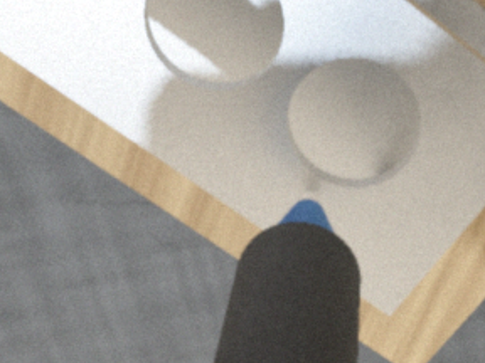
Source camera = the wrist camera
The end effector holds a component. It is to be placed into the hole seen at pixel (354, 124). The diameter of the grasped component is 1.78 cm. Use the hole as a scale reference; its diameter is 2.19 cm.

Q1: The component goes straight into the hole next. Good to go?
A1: Not yet. Move the component 5.6 mm right and 12.5 mm closer to the camera. Then slide it straight in.
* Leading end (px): (310, 196)
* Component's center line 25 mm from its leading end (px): (301, 257)
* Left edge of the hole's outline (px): (287, 114)
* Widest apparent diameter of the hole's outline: 135 px
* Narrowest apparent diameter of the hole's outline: 129 px
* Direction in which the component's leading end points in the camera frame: [-0.02, -0.50, 0.86]
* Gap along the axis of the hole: 1.9 mm
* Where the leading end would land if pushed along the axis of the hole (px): (311, 191)
